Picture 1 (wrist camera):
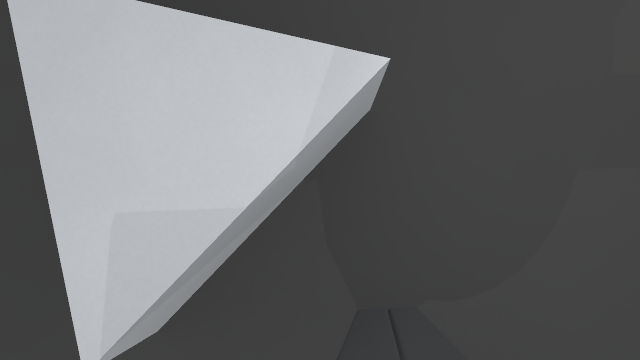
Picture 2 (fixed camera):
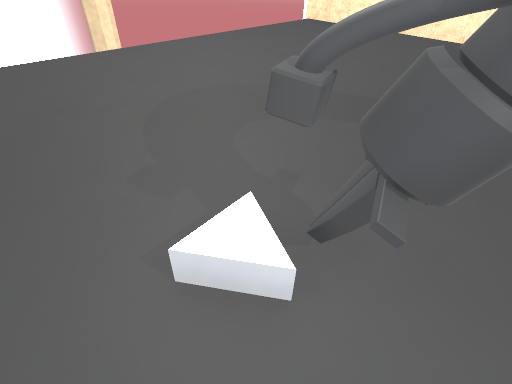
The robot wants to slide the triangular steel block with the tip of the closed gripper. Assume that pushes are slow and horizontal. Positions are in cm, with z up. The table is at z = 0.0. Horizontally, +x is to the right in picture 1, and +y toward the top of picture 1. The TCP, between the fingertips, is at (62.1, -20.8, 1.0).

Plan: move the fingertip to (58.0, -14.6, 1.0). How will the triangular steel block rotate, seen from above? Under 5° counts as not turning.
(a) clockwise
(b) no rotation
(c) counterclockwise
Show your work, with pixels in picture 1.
The push goes from (386, 330) to (208, 63).
In picture 1, it goes mostly up.
The center of mass is at (187, 143). Projected to the push's height, it's at (194, 148).
The push's line passes right of the center of mass.
Pushing up, right of the center of mass, turns it counterclockwise.
Answer: c
